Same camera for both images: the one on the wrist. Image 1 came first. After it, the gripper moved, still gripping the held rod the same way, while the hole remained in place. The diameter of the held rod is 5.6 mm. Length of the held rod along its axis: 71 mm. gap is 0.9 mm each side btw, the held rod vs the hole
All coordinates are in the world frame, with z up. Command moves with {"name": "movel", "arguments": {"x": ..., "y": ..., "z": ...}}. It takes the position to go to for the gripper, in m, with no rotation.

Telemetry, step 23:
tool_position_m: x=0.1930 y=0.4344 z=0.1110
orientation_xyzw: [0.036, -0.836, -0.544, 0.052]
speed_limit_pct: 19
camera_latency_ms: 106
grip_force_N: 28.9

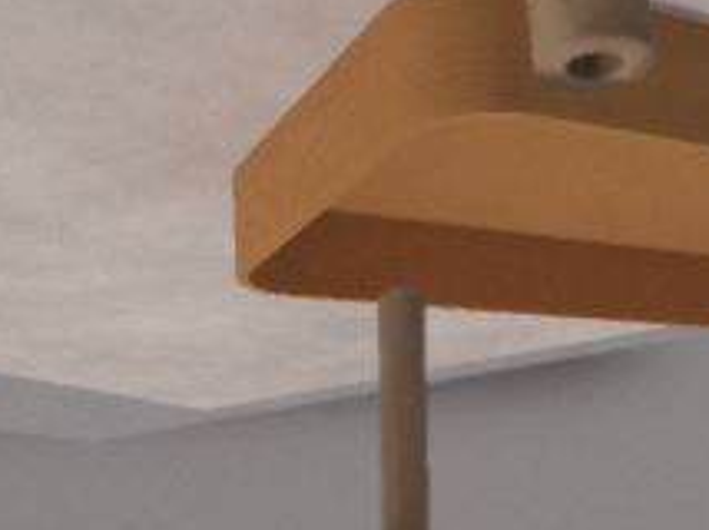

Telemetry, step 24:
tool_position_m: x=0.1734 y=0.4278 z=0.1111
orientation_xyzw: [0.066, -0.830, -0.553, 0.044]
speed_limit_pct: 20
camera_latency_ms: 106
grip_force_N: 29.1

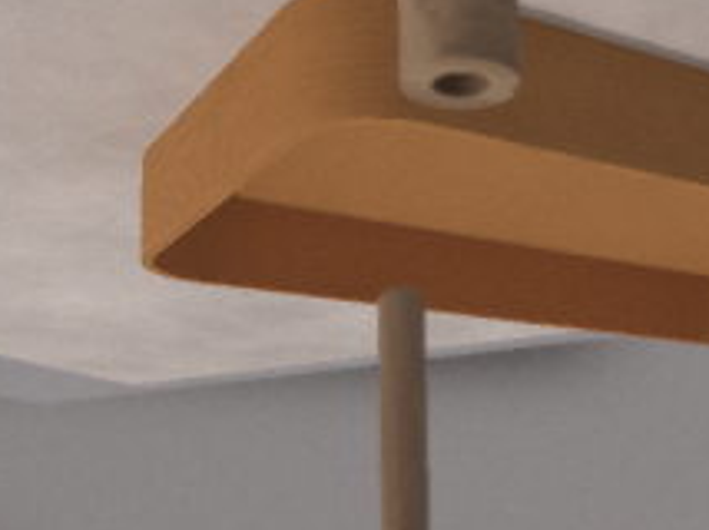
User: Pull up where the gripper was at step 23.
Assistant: x=0.1930 y=0.4344 z=0.1110
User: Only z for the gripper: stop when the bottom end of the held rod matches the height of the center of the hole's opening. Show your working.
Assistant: Now at x=0.1734 y=0.4278 z=0.1111
Move by x=0.0000 y=0.0000 z=-0.0276
x: 0.1734 + 0.0000 = 0.1734
y: 0.4278 + 0.0000 = 0.4278
z: 0.1111 - 0.0276 = 0.0835
Answer: {"name": "movel", "arguments": {"x": 0.1734, "y": 0.4278, "z": 0.0835}}
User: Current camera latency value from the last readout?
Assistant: 106 ms
